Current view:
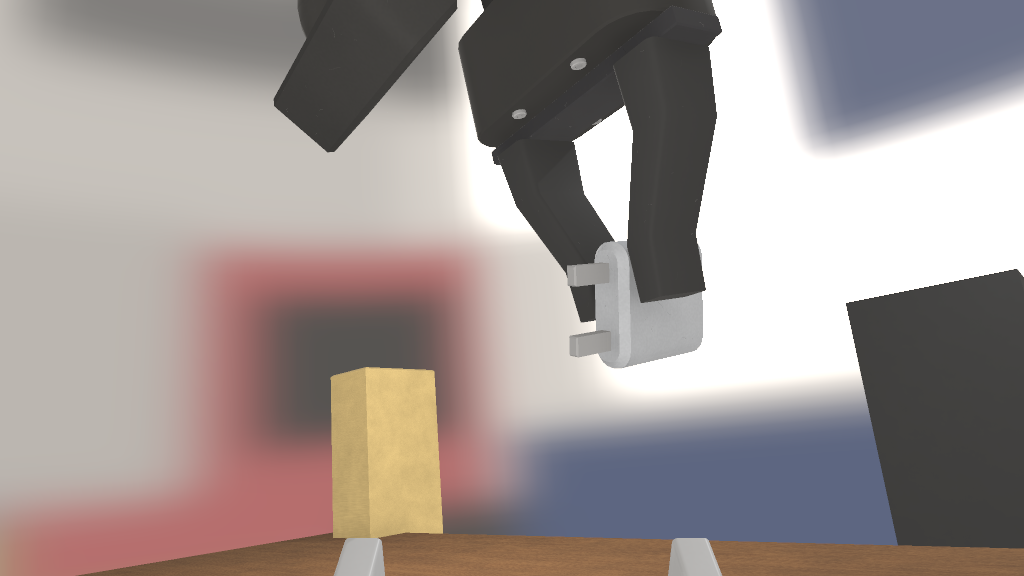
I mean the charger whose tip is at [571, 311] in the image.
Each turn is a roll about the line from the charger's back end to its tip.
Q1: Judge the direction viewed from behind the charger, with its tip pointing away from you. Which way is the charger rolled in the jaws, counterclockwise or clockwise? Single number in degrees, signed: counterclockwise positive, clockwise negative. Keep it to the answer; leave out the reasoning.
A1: 18
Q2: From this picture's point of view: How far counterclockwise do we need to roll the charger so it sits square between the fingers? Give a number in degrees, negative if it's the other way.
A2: 18
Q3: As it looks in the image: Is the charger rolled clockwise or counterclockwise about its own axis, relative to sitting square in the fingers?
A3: clockwise
